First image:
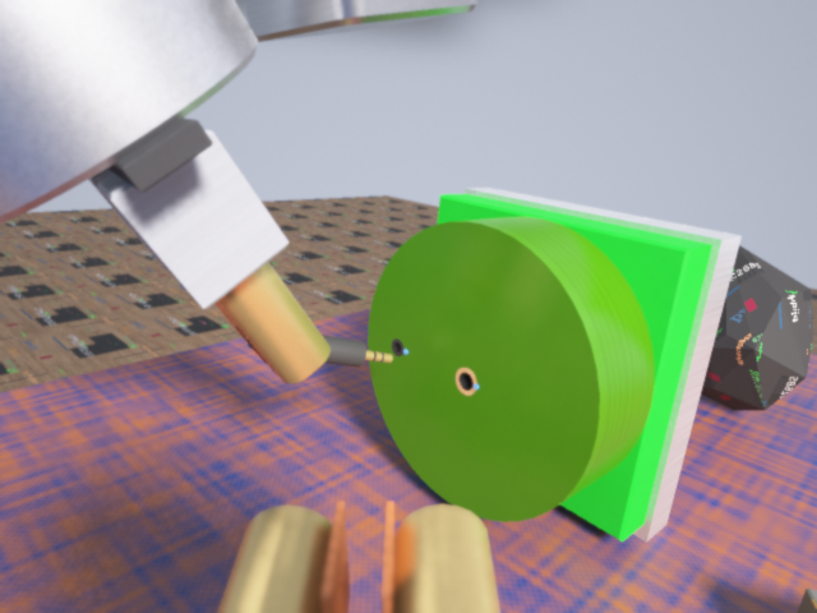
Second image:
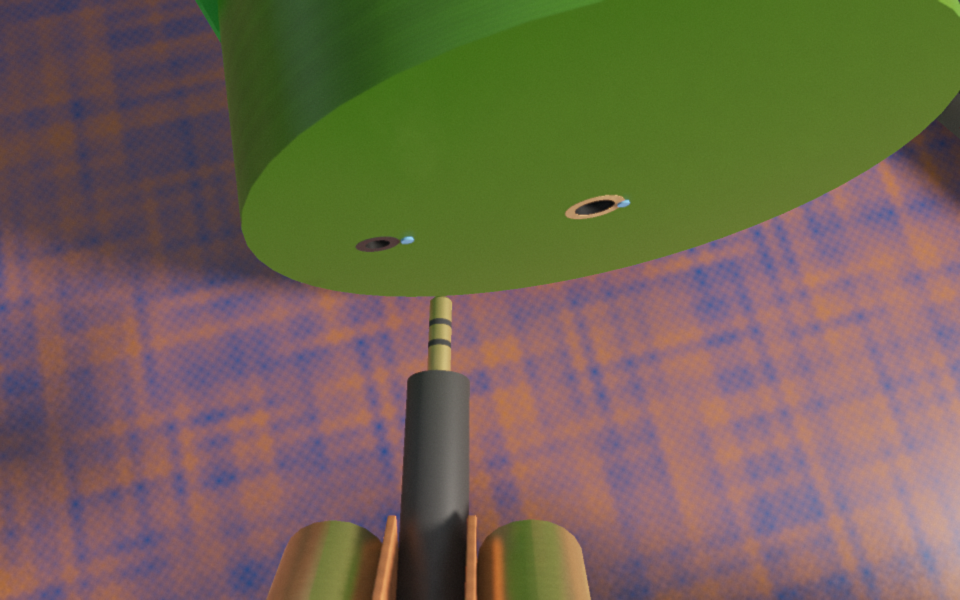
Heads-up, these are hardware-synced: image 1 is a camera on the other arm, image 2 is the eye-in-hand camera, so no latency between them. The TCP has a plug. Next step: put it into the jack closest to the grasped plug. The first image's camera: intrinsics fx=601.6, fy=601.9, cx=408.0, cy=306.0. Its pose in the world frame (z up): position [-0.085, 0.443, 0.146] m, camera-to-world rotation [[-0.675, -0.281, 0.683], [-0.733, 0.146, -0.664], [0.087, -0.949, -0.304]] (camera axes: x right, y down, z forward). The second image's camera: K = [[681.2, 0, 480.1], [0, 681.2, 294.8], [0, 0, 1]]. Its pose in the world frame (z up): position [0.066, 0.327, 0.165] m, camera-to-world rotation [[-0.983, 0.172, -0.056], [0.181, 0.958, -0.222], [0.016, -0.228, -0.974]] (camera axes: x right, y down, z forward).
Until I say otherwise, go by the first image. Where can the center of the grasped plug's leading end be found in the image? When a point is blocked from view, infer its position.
(390, 358)

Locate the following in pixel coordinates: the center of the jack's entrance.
(397, 347)

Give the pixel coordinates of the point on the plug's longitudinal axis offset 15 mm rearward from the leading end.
(356, 353)

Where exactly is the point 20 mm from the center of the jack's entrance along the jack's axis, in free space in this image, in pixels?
(357, 357)

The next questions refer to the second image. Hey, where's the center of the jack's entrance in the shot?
(377, 244)

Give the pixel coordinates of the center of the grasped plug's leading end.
(440, 299)

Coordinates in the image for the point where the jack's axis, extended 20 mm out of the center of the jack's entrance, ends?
(396, 364)

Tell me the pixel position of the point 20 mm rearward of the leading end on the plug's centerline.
(437, 420)

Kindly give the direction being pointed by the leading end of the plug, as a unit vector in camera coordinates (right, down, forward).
[0.00, -0.87, 0.48]

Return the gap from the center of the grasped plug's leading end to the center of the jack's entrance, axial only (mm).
11.2

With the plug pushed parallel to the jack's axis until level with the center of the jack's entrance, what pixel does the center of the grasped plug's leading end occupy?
(429, 233)

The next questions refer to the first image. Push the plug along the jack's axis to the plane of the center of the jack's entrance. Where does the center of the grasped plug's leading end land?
(412, 352)

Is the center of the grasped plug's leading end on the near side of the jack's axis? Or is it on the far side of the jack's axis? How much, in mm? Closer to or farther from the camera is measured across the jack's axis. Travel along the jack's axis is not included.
7.9 mm to the near side

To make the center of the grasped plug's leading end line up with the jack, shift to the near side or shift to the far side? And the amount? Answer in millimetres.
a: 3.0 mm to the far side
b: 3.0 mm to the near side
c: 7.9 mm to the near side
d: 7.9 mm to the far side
d

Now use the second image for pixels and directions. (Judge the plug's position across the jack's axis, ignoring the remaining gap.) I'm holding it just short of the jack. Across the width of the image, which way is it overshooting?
To the right.
